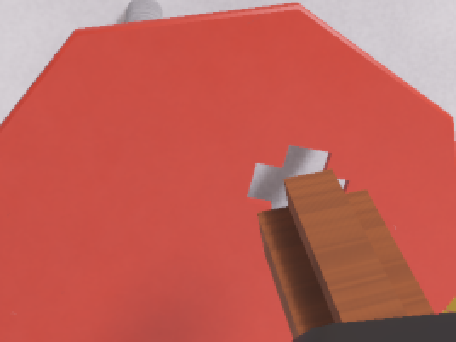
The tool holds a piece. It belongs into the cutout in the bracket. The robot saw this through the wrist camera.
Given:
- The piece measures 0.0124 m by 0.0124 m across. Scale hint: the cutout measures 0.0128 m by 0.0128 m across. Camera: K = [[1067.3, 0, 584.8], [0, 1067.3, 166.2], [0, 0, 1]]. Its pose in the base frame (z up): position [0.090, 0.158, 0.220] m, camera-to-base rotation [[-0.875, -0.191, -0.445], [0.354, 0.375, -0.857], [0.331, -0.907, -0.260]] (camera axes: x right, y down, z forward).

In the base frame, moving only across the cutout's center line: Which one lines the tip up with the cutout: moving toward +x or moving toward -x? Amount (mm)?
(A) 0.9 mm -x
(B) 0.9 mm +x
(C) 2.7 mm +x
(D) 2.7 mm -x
D

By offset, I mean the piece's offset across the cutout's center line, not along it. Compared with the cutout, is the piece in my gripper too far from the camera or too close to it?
It's too close to the camera.

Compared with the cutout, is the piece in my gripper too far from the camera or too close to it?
It's too close to the camera.

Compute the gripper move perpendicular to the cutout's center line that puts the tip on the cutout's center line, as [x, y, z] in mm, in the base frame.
[-2.7, 0.0, -6.3]

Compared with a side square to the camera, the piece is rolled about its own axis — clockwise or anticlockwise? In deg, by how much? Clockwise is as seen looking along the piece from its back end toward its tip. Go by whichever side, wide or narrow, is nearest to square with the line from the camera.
Clockwise, 12.2 deg

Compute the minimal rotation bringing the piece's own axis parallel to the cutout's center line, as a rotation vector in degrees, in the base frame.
[1, 0, -4]

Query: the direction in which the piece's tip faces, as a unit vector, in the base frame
[0.07, -1.00, 0.02]

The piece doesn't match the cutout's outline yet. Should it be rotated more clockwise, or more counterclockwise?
It should be rotated more clockwise.

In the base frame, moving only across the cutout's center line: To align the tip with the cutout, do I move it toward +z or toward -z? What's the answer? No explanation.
-z

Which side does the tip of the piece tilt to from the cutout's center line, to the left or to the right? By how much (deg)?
Left, 2.6 deg

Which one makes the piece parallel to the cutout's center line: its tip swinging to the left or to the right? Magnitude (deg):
Right, 2.6 deg

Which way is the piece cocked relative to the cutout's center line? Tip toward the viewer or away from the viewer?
Toward

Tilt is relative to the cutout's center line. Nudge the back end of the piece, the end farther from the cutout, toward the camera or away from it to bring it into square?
Toward the camera
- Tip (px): [315, 221]
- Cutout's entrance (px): [298, 191]
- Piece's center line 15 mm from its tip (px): [344, 286]
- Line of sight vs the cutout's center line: 24.4 deg
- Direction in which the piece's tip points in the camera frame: [-0.40, -0.41, 0.82]
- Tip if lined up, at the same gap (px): [323, 273]
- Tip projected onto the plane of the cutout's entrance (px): [290, 145]
